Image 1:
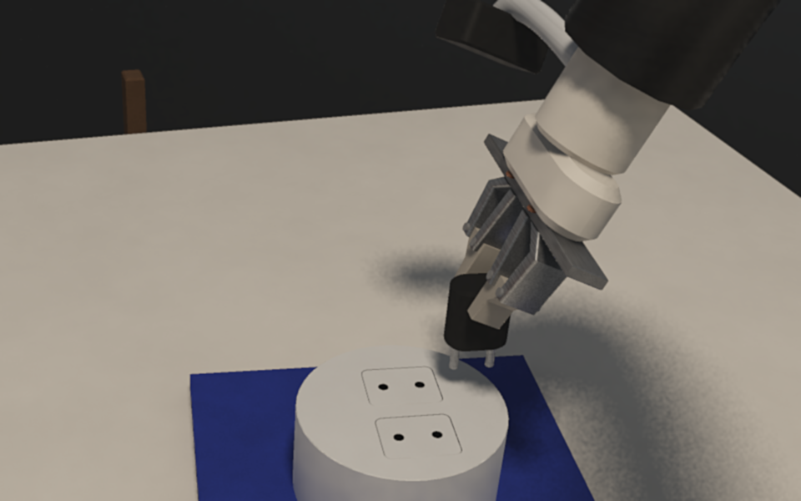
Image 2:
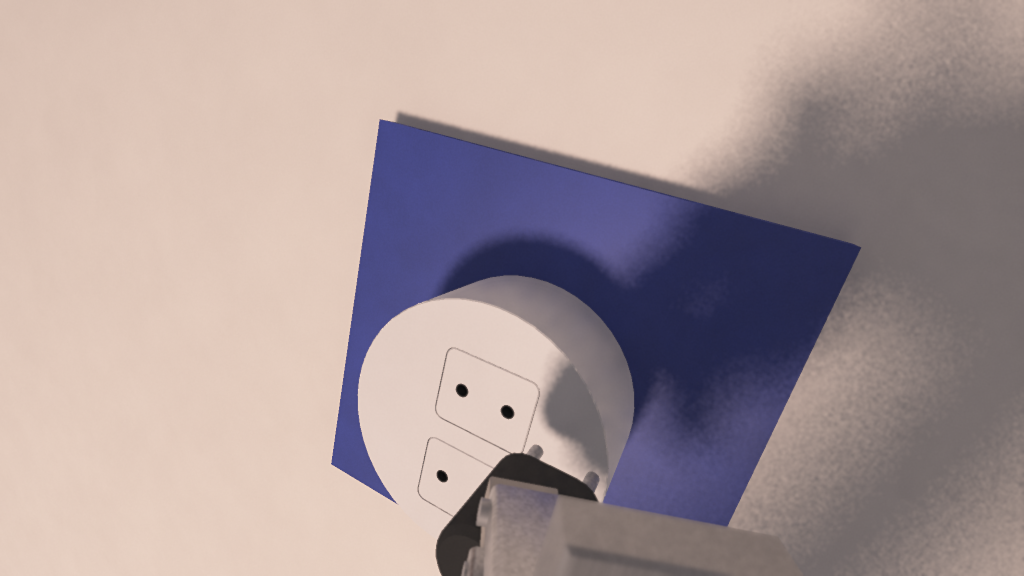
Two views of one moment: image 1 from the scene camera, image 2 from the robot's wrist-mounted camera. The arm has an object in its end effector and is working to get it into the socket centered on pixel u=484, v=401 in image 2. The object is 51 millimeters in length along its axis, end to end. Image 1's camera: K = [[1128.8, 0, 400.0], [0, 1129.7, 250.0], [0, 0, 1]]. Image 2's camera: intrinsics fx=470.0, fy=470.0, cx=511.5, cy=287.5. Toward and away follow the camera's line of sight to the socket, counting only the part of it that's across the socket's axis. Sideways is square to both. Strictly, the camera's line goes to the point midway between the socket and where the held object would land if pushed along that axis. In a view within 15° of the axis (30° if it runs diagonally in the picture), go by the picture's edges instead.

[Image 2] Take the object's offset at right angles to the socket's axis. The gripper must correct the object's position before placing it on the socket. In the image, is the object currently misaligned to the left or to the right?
To the right
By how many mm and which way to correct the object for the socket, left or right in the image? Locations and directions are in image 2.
34 mm left
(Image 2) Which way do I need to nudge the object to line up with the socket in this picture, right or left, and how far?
Left, 34 mm
